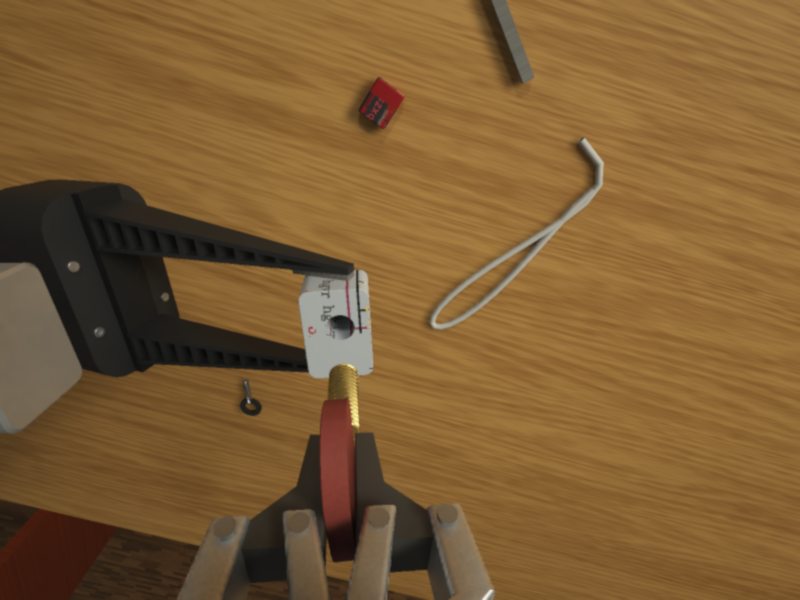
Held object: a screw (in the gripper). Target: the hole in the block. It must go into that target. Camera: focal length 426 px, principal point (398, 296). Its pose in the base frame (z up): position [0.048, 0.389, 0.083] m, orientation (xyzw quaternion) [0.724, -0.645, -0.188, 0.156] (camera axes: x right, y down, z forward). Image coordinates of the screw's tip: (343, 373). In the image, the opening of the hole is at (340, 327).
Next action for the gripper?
Swing the screw's rear end 6 degrees toward the camera, pivoting on its tip. Shift the screw 2.1 mm left and 4.4 mm toward the camera. Then guide it straight in.

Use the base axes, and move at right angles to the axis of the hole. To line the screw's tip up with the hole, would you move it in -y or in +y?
+y

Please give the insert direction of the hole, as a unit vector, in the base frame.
[-0.04, 0.15, -0.99]

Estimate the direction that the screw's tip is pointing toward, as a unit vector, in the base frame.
[0.06, 0.17, -0.98]
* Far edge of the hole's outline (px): (339, 340)
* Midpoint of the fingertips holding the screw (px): (342, 450)
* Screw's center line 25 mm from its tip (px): (342, 433)
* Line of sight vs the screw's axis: 43 degrees
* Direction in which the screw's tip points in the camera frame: [-0.10, -0.54, 0.84]
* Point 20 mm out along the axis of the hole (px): (338, 357)
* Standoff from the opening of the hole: 23.0 mm
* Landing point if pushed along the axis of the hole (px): (345, 337)
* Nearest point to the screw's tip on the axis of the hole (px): (337, 363)
